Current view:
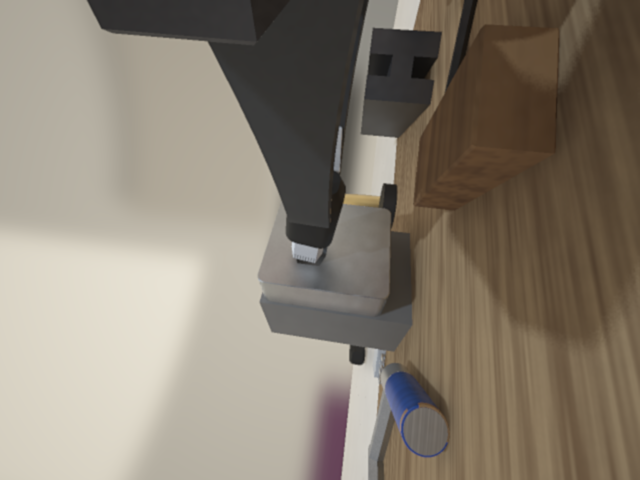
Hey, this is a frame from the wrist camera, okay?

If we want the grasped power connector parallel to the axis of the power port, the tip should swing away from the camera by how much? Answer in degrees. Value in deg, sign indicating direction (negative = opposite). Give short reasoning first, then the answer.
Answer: If it were straight, the grasped power connector would be seen about 34° from end-on
It's seen about 32° from end-on
Its back end leans 34 - 32 = 2° toward the camera, so its tip points away from the camera
Answer: -2
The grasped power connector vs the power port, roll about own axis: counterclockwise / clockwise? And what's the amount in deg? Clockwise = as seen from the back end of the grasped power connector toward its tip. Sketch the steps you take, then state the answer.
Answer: Across its tip, its midline runs from (292, 244) to (322, 251)
Matched to the power port, that would run from (292, 244) to (322, 250)
So it's rolled about 2° clockwise
Answer: clockwise, 2°
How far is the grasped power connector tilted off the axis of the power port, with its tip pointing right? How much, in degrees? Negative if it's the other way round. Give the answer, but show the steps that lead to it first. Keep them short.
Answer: Tip at (307, 247)
10 mm back along its center line: (309, 236)
If it were straight, that would be at (306, 235)
The difference has a component of 2.8 px right
At about 2.14 px/mm, that's 2.8 / 2.14 = 1.3 mm
Its back end leans asin(1.3 / 10) = 7° that way, so its tip points left
Answer: -7
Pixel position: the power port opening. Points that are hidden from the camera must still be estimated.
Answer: (310, 251)
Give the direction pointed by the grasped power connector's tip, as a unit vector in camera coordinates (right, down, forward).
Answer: [-0.13, 0.57, 0.81]
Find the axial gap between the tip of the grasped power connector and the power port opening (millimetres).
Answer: 3.0 mm
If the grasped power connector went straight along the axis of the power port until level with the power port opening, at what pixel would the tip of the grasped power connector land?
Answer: (307, 251)
